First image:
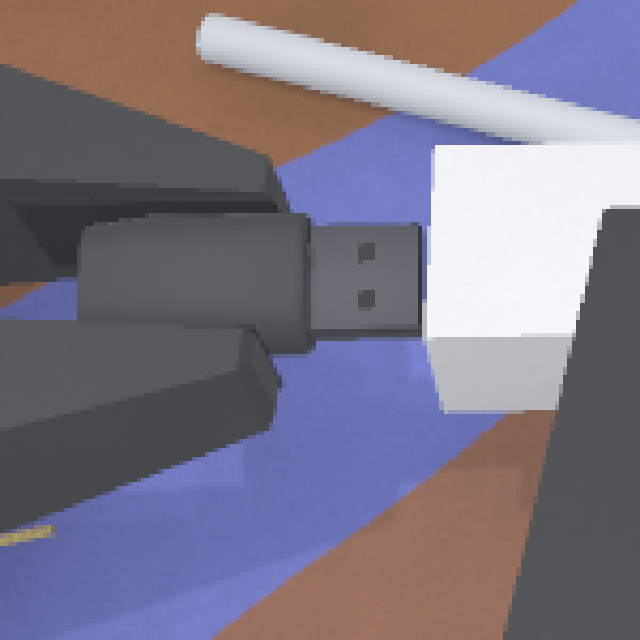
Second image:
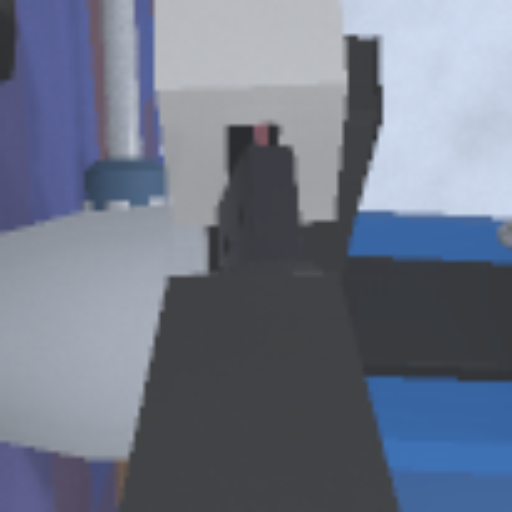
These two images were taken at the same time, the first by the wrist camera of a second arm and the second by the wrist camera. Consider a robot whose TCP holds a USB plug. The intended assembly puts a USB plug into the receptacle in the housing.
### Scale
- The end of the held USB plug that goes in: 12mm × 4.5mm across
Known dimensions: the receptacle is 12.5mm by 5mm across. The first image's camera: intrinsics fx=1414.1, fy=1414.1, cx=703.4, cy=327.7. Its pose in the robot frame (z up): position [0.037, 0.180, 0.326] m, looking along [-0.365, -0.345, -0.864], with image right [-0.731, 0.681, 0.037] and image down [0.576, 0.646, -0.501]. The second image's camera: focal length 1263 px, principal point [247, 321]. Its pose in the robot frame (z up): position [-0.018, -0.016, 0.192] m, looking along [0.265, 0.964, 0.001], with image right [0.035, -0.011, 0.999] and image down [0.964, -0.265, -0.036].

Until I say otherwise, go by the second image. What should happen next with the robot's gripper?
Turn the USB plug 15.6 degrees anticlockwise, as seen from its tail end. Then slide it straight in.

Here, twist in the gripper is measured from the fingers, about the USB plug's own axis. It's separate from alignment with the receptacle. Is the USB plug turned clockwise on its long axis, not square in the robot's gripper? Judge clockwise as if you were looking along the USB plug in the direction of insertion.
yes
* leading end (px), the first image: [423, 280]
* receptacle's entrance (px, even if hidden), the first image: [439, 280]
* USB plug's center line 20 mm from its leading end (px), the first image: [235, 285]
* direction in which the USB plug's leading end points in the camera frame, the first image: [0.99, -0.03, 0.10]
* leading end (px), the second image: [253, 177]
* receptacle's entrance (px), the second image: [253, 161]
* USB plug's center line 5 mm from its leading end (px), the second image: [257, 224]
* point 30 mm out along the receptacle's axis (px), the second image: [265, 467]
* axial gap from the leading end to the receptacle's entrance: 1.7 mm
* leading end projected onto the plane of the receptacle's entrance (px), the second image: [252, 161]
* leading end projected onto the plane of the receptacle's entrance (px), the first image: [439, 280]
